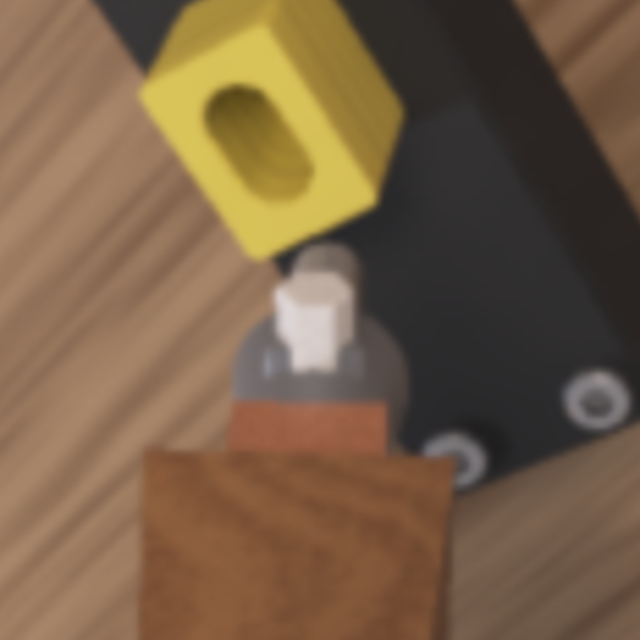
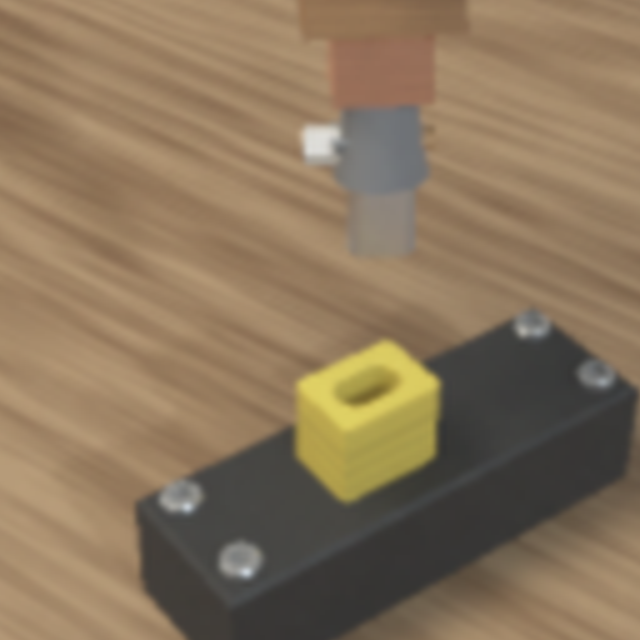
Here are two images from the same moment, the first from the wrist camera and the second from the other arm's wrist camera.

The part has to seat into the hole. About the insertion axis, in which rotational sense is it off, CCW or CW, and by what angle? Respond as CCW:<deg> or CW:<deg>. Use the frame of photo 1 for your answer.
CW:33

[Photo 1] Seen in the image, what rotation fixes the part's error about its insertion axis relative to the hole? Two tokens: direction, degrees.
anticlockwise 33

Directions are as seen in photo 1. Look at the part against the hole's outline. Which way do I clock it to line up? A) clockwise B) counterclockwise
B

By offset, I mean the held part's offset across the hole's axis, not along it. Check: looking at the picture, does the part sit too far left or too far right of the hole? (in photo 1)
Too far right

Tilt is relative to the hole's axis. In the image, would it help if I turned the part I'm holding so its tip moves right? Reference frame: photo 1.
Yes

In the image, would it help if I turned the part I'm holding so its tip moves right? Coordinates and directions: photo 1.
Yes

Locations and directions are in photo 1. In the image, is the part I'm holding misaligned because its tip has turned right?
No

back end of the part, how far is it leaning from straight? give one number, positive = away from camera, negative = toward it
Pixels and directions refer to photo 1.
-4°

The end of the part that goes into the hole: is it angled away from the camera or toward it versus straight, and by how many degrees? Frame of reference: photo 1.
Away from the camera, 4°
